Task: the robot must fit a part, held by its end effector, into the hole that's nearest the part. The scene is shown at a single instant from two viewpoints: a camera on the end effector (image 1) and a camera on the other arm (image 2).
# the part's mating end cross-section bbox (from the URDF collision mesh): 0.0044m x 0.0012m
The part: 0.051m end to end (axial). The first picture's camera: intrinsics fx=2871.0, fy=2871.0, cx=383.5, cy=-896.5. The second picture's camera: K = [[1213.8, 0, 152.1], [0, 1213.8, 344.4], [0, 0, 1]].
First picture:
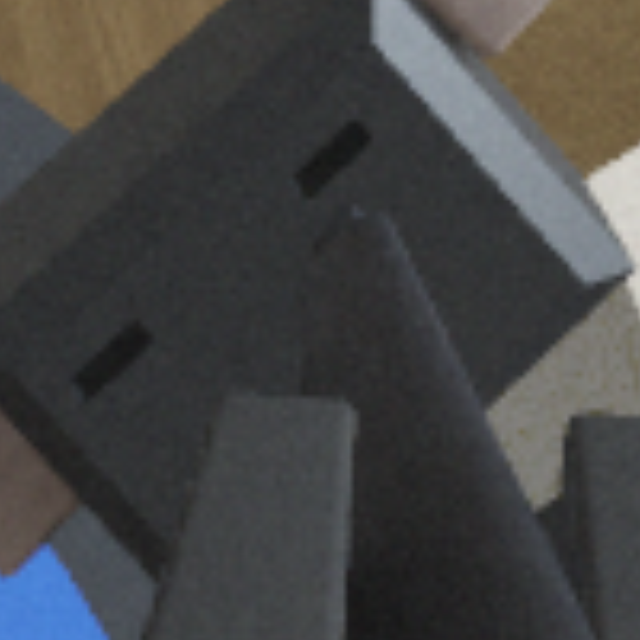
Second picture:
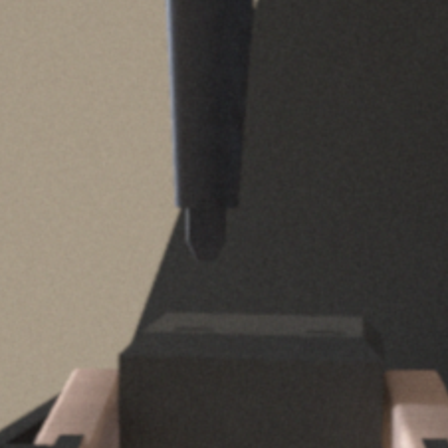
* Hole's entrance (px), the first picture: (330, 160)
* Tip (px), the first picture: (329, 230)
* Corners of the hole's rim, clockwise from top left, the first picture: (286, 180), (355, 117), (375, 139), (305, 202)
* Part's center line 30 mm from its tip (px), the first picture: (409, 518)
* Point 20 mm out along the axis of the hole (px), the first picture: (388, 318)
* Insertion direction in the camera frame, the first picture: [-0.15, 0.01, 0.99]
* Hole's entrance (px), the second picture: (195, 329)
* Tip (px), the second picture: (205, 260)
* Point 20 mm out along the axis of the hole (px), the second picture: (195, 153)
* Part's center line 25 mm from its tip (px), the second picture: (209, 34)
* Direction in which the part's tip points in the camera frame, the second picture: [-0.01, 0.98, 0.18]
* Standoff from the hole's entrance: 8.0 mm
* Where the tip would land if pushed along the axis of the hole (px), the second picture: (205, 329)
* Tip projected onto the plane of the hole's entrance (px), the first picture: (309, 172)
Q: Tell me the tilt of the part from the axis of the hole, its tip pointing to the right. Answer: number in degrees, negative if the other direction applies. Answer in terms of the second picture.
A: -0.6
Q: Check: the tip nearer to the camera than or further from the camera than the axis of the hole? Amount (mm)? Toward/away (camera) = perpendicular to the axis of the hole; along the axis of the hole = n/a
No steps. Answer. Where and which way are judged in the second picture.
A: Nearer, 0.5 mm
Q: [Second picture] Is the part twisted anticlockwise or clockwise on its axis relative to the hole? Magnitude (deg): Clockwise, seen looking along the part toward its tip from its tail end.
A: Anticlockwise, 16.8°
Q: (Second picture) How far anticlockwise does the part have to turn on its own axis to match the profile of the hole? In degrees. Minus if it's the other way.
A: -16.8
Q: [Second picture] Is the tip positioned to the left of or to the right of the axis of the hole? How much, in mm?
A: Right, 1.2 mm
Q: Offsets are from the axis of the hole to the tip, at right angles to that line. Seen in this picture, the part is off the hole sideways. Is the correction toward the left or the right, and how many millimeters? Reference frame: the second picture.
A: Toward the left, 1.2 mm
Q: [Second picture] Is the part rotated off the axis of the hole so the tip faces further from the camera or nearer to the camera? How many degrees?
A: Further, 1.5°
